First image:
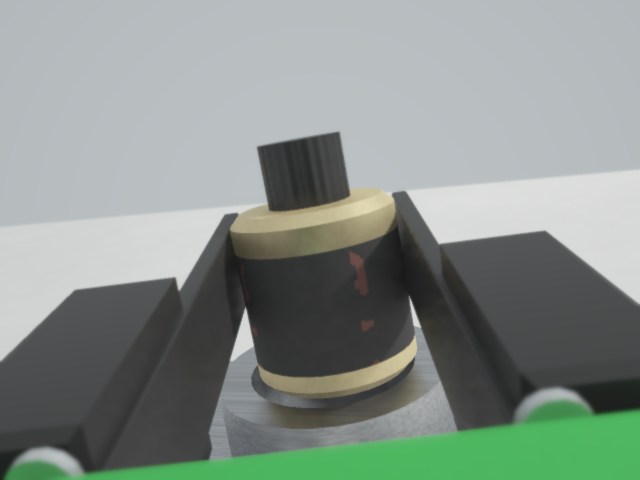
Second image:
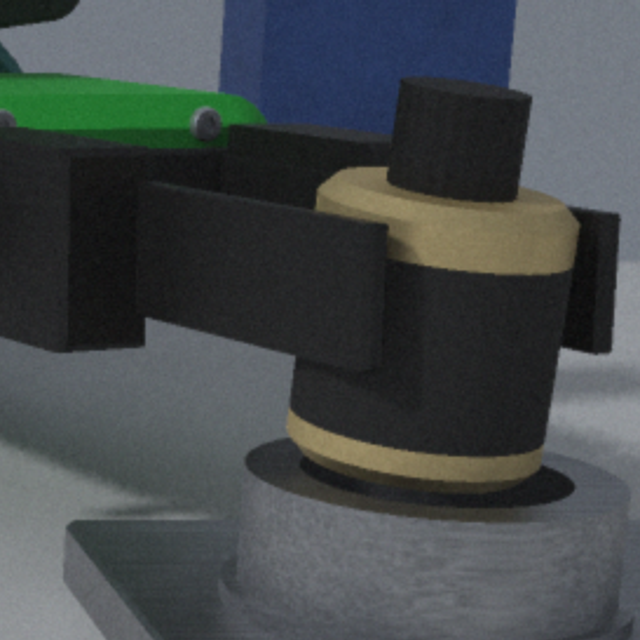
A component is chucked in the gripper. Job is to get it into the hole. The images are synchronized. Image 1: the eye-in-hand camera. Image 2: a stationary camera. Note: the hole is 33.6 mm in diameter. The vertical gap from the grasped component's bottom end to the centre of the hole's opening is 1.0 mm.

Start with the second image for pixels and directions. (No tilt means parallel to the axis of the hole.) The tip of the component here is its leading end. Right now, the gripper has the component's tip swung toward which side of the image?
Left

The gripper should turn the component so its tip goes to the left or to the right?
So the tip goes to the right.

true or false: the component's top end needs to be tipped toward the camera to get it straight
false

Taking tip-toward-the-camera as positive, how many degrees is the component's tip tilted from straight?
-2 degrees

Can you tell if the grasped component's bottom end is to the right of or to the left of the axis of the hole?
Left

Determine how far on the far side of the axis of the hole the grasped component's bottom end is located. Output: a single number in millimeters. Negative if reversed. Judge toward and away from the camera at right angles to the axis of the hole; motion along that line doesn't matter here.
+2
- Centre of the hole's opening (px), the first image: [332, 364]
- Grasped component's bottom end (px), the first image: [339, 366]
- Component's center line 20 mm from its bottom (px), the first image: [322, 269]
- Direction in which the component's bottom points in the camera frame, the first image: [0.18, 0.97, 0.18]
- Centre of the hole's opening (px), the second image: [437, 474]
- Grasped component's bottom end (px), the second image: [411, 460]
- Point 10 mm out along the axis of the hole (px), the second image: [444, 393]
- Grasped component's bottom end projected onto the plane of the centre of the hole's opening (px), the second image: [410, 468]
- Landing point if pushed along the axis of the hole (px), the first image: [340, 371]

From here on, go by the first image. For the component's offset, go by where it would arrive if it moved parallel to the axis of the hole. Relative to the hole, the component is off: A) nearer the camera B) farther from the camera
A

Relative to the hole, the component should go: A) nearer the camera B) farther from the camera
B

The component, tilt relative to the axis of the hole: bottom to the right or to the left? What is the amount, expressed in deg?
1° right
